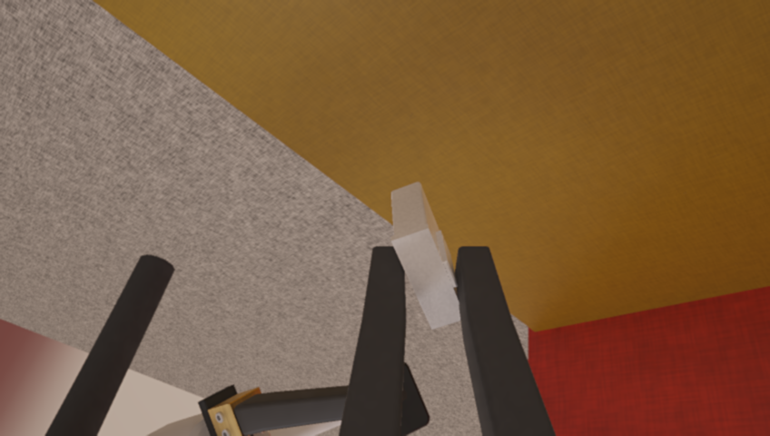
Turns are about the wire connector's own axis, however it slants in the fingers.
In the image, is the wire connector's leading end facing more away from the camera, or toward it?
Away
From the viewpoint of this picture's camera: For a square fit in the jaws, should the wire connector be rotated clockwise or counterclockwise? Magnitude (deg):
Clockwise, 22°
